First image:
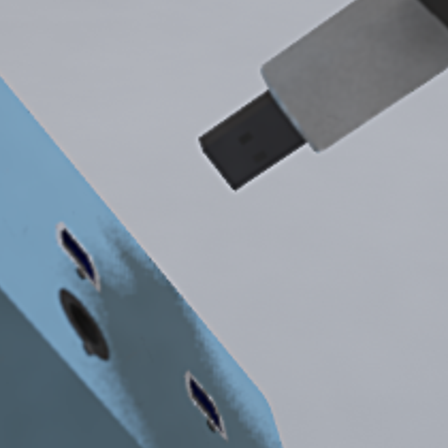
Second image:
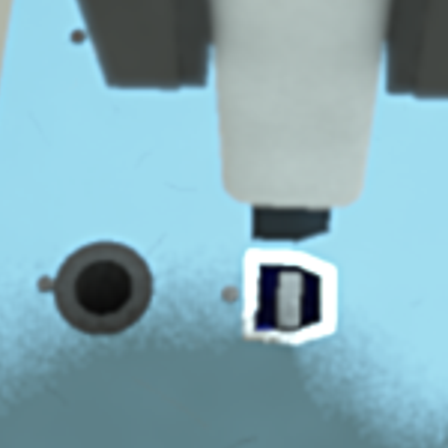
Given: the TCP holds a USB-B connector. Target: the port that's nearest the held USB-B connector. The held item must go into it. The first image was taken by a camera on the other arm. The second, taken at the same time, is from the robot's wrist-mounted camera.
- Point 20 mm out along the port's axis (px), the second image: [292, 222]
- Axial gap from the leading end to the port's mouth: 24 mm
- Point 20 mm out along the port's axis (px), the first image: [190, 176]

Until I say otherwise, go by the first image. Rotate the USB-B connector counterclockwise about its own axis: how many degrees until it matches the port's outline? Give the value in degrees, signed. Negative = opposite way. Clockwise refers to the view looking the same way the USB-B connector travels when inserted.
0

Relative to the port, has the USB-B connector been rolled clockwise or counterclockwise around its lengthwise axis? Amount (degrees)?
0 degrees
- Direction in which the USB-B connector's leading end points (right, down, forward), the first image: [-0.76, 0.55, 0.34]
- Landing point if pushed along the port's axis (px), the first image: [77, 253]
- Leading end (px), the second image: [291, 205]
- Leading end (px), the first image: [214, 161]
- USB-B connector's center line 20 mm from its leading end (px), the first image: [337, 76]
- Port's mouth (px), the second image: [289, 297]
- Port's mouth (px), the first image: [77, 253]
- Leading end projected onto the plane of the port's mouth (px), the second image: [288, 296]
